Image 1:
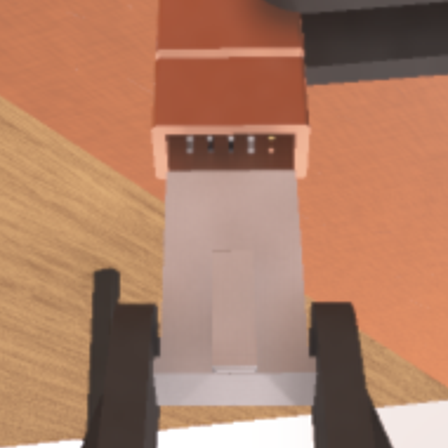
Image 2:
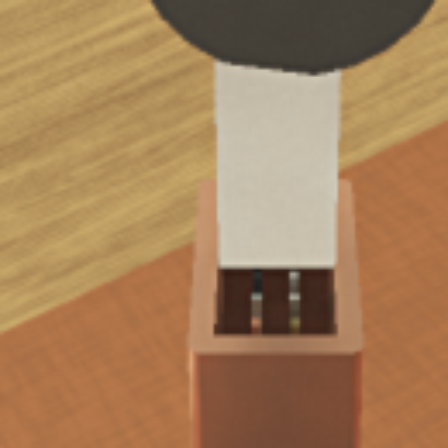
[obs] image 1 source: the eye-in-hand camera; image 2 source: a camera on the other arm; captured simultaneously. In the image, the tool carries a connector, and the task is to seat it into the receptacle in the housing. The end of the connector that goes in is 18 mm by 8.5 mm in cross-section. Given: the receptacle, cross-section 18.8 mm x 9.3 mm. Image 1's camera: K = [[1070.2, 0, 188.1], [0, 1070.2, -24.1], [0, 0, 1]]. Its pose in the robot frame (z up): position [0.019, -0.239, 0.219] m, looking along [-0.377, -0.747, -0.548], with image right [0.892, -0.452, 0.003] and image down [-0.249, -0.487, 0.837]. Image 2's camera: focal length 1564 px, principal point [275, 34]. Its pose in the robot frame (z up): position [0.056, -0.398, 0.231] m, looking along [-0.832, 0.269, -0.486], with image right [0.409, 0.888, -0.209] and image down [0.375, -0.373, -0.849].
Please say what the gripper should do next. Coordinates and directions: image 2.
It's lined up and straight, so guide it straight in.
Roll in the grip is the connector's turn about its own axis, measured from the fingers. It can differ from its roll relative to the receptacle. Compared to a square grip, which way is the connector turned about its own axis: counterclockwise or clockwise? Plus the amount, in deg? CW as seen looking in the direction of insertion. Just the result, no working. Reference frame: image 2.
0 degrees
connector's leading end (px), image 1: [231, 186]
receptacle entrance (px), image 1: [230, 153]
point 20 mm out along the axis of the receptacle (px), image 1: [232, 276]
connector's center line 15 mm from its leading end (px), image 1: [232, 282]
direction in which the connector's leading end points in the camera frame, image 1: [0.01, -0.70, 0.71]
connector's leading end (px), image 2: [276, 198]
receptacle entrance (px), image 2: [275, 259]
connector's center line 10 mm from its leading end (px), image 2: [277, 89]
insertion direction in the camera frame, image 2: [0.00, 0.87, 0.49]
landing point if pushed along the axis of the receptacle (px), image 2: [276, 259]
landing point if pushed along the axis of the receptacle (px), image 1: [230, 152]
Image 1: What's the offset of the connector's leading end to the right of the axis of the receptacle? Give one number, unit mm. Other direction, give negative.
0.0
